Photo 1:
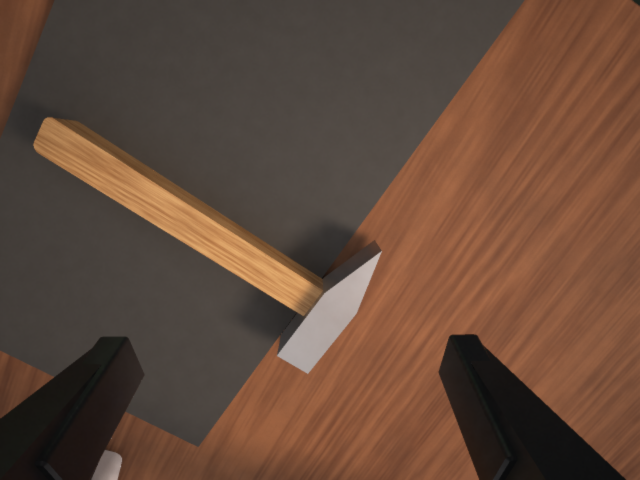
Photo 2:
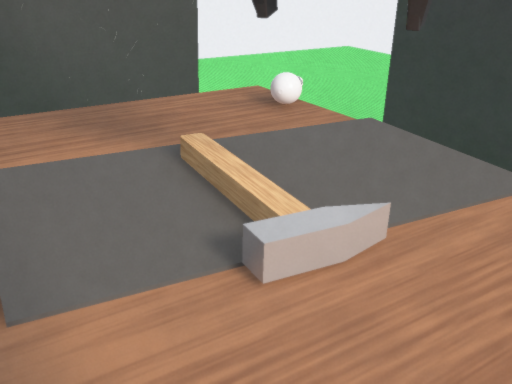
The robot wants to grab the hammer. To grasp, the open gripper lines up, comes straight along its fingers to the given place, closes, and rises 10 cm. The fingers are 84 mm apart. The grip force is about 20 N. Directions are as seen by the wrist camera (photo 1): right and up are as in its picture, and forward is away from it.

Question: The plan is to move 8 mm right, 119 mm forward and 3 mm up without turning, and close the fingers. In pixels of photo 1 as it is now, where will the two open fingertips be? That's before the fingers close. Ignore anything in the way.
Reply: [255, 284] and [384, 283]

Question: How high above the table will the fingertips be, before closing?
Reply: 16 mm

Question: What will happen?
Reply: A finger hits the hammer on the way in.
